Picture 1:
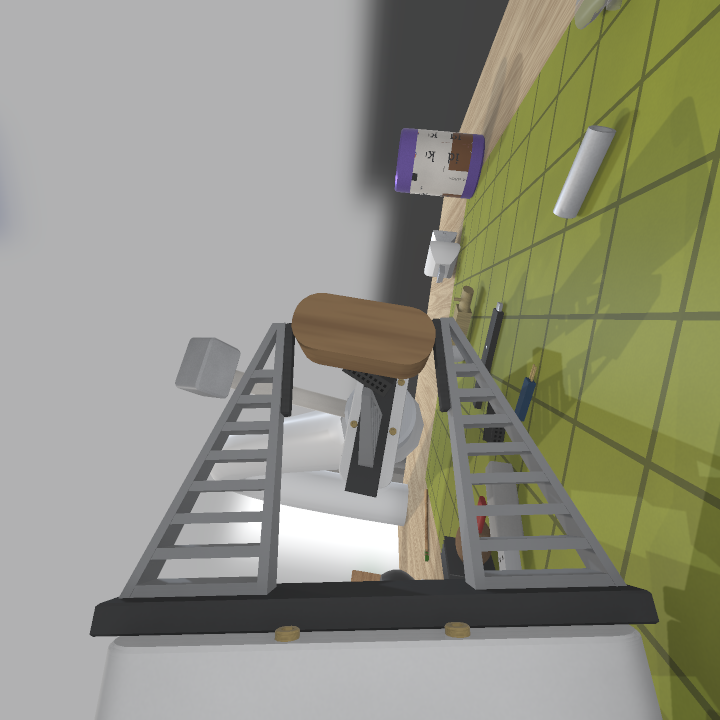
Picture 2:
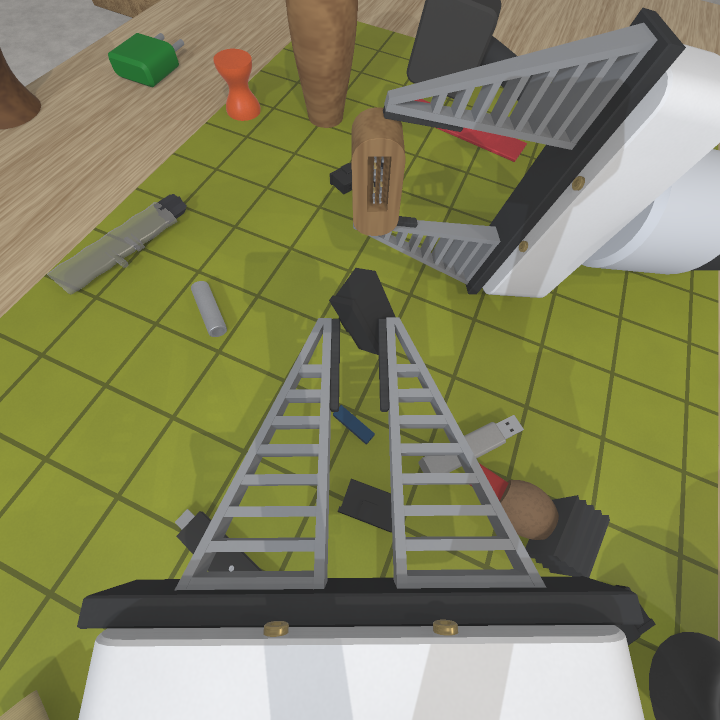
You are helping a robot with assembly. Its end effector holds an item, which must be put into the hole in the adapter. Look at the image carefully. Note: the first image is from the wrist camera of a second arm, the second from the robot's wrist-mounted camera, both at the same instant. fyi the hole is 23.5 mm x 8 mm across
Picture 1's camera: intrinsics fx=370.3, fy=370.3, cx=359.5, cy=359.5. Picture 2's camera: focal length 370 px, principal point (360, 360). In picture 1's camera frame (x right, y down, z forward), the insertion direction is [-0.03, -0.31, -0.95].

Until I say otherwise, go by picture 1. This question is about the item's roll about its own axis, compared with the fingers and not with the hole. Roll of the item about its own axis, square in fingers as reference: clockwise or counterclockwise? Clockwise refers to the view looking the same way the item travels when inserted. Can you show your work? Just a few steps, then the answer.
Across its leading end, its midline runs from (345, 364) to (388, 391)
Square in the fingers, that would run from (342, 373) to (392, 382)
So it's rolled about 24° counterclockwise
Final answer: counterclockwise
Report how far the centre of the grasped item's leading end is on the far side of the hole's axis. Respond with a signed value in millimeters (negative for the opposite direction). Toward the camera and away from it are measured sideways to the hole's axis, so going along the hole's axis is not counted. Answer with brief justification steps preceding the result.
Picture 1: leading end at (367, 377), hole at (353, 345)
Picture 2: leading end at (378, 295), hole at (378, 186)
Let g be the gap along the axis, d the offset away from picture 1's camera, and s the offset to the right in picture 1
s ≈ 3.8 mm
In picture 1 it looks 15.5 mm out along the axis: 0.35 g - 0.93 d + 0.04 s = 15.5
In picture 2 it looks 31.4 mm out along the axis: 0.64 g - 0.28 d + 0.71 s = 31.4
Solving: g = 45.0 mm, d = 0.4 mm
Final answer: 0.4
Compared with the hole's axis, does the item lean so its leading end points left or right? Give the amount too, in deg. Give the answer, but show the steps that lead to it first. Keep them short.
Leading end at (367, 377)
10 mm back along its center line: (370, 372)
If it were straight, that would be at (367, 383)
The difference has a component of 3.7 px right
At about 2.09 px/mm, that's 3.7 / 2.09 = 1.8 mm
Its back end leans asin(1.8 / 10) = 10° that way, so its leading end points left
Final answer: left, 10°
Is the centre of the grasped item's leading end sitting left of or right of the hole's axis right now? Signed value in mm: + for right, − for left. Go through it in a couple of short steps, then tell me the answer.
Leading end at (367, 377), hole at (353, 345)
Gap along the axis ≈ 44.9 mm
Pushed straight in, it lands at (364, 342)
Its miss has a component of 11.1 px right
Scale that way ≈ 2.96 px/mm
Offset = 11.1 / 2.96 = 3.8 mm
Final answer: 3.8
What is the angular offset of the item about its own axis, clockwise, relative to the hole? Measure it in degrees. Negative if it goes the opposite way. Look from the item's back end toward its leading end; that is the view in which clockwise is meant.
-23
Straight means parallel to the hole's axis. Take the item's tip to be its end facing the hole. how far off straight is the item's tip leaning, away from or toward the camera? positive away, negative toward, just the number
-30°
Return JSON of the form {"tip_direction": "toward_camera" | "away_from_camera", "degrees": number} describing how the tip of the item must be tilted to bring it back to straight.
{"tip_direction": "away_from_camera", "degrees": 30}
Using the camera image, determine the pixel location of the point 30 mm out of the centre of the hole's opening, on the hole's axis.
(357, 370)
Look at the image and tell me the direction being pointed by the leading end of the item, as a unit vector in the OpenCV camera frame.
[-0.16, 0.22, -0.96]
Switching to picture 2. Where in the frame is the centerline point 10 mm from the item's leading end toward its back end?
(362, 318)
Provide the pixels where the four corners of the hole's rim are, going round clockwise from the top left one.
(367, 156), (391, 156), (387, 211), (366, 211)
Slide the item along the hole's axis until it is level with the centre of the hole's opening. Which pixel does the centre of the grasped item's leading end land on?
(373, 194)
